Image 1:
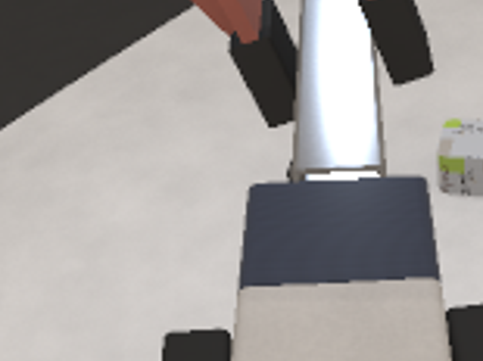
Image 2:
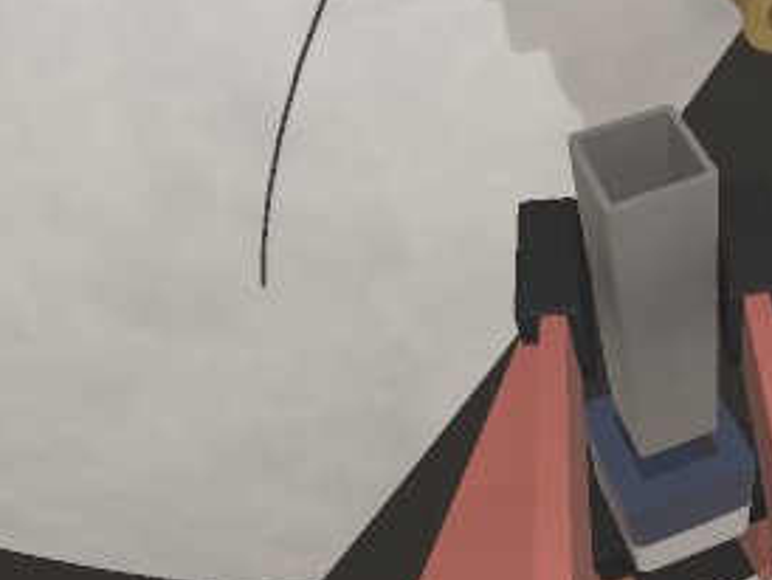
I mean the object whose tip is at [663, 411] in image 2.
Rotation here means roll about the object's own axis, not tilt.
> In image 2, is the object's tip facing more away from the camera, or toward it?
Away

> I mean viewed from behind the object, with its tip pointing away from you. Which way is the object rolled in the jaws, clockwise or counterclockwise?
Counterclockwise
